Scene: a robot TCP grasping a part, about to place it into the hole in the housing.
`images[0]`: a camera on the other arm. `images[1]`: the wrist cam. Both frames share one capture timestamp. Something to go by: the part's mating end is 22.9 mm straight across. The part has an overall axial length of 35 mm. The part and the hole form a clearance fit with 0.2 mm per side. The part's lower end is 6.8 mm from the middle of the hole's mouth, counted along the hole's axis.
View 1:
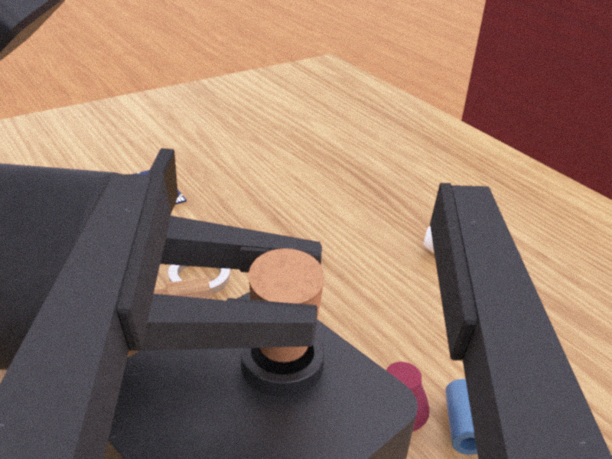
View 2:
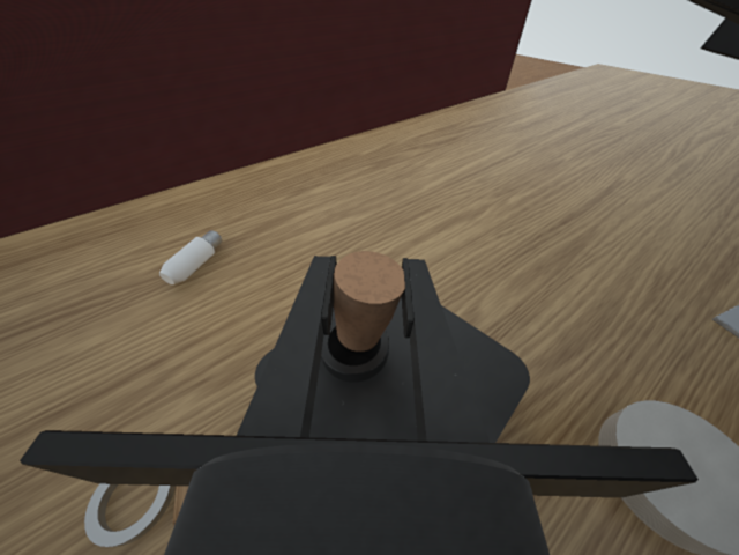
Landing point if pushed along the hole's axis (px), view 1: (282, 354)
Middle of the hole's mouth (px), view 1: (282, 350)
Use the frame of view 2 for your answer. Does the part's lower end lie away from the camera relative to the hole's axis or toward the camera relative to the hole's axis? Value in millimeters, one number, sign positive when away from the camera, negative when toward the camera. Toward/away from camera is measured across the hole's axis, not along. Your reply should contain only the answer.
0.0
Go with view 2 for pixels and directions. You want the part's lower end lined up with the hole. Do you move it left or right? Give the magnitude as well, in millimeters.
Left, 2.1 mm
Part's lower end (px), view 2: (358, 332)
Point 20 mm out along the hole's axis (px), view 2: (352, 313)
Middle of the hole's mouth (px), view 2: (354, 341)
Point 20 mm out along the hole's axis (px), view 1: (284, 309)
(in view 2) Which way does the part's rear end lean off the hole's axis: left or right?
Right
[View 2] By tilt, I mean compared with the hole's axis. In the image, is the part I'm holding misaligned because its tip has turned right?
No
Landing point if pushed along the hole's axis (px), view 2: (359, 340)
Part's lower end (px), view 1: (283, 341)
